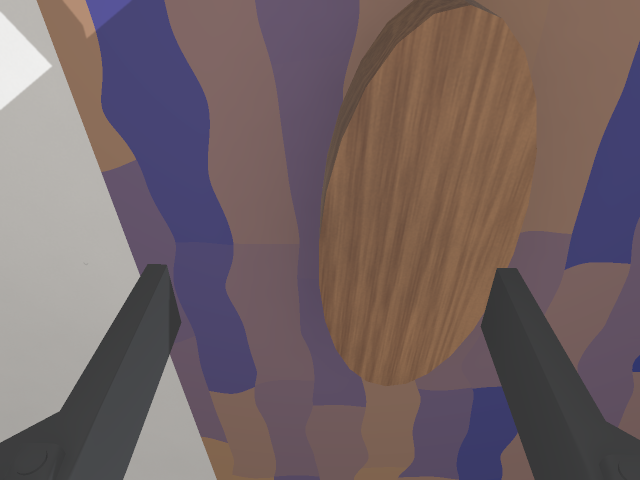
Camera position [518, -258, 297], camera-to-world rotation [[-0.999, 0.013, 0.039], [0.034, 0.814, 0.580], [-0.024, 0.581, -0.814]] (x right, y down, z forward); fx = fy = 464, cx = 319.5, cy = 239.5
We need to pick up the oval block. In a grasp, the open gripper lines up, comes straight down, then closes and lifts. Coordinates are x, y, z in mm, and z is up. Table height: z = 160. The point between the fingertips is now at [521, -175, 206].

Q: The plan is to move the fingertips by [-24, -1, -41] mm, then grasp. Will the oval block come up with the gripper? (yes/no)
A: yes

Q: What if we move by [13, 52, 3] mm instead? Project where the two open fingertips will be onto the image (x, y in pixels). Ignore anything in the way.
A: [166, 420] and [421, 425]

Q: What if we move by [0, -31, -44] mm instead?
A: [192, 121] and [467, 122]
